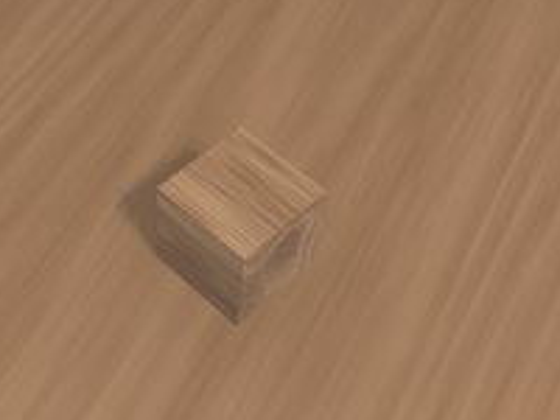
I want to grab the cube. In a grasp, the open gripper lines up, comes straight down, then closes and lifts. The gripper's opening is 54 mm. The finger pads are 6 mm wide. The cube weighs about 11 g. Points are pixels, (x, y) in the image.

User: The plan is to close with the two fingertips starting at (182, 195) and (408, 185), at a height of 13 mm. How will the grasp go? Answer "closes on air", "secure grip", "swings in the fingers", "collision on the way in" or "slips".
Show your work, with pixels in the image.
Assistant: Way in: clear.
The fingers overlap it by 13 mm from their tips.
They meet a corner or a slope.
That's too steep for friction to hold.
Answer: slips
